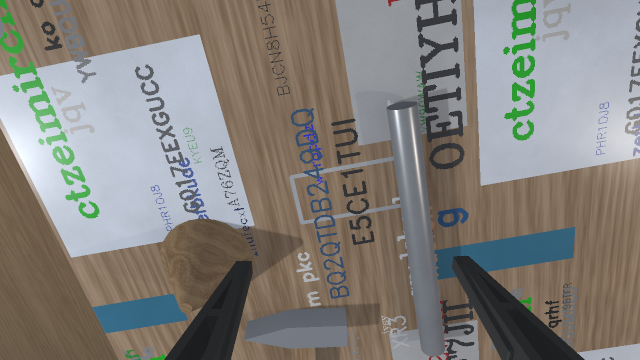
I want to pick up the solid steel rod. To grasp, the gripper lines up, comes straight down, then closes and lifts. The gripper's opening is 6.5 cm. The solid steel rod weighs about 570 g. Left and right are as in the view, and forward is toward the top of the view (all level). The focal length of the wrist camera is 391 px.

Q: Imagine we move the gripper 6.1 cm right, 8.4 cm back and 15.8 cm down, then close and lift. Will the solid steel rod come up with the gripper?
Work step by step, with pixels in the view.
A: Open fingertips: (367, 239) and (450, 237)
Their height above the table: 0.7 cm
Way in: clear.
The fingers overlap it by 1.4 cm from their tips.
Width at the pads: 2.1 cm
Once gripped, the pads press on it about 10° from head-on.
Weight: about 570 g
Center of mass: (419, 242), 0.2 cm horizontally from the middle of where it's gripped
The pads can hold that.
Answer: Yes.
